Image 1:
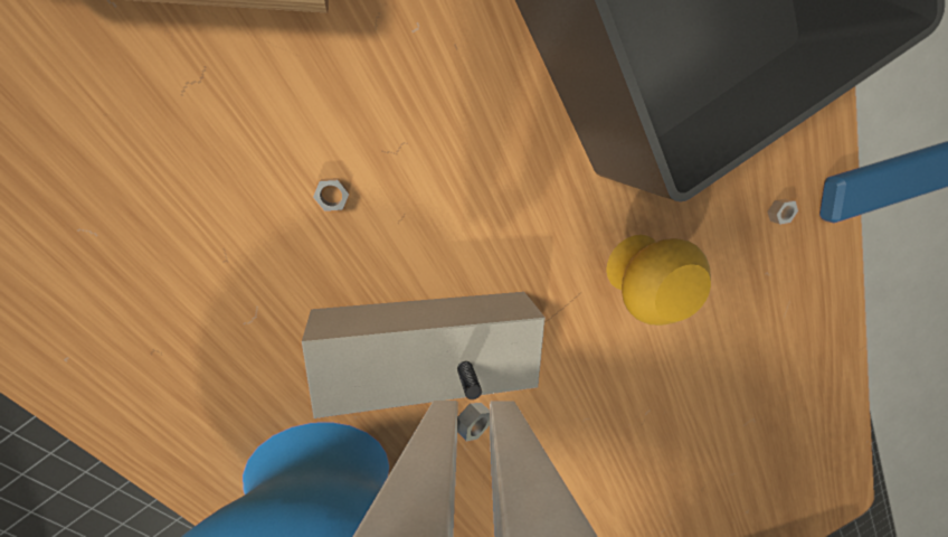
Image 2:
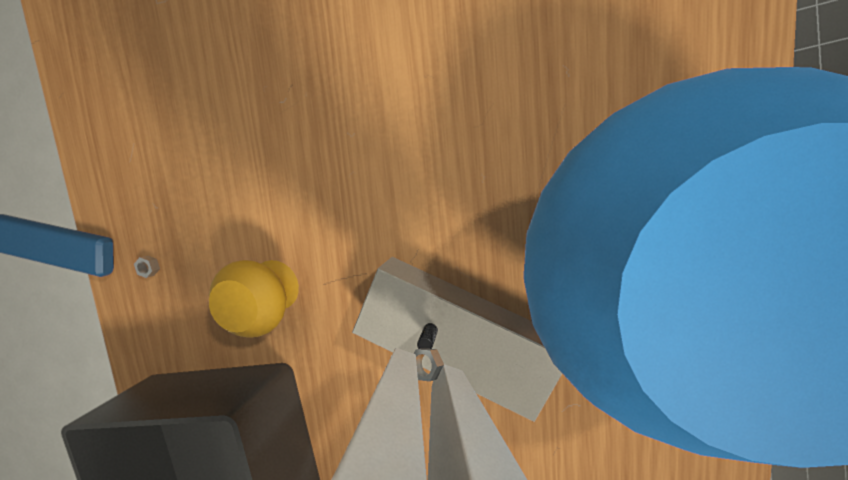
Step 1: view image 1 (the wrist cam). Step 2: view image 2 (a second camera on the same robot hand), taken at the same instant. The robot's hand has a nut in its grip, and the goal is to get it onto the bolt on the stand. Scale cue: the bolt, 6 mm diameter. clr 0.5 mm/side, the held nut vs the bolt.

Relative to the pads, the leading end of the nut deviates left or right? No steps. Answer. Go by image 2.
right
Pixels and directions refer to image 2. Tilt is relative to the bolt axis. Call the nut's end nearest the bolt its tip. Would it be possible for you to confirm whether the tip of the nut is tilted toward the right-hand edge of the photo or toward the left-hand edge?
It is tilted toward the right-hand edge.
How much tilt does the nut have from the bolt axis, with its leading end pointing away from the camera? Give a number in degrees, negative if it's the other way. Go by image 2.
12
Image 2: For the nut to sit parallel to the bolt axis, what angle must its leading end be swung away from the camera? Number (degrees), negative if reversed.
-12
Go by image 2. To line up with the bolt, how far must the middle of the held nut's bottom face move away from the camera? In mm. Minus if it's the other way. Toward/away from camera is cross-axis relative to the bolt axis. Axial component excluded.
-0.3
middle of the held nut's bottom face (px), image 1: (468, 415)
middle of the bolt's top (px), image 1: (473, 393)
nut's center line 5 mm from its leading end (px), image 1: (478, 426)
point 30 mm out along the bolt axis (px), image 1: (499, 466)
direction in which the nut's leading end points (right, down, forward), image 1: [-0.66, -0.42, 0.63]
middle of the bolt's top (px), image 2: (424, 345)
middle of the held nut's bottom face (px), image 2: (430, 363)
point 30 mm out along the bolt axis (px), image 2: (406, 392)
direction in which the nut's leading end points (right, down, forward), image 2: [0.53, 0.17, 0.83]
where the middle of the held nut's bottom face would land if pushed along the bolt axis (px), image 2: (434, 350)
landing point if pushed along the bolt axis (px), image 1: (461, 395)
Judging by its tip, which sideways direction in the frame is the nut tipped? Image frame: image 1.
Left
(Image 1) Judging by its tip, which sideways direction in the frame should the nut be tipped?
Right
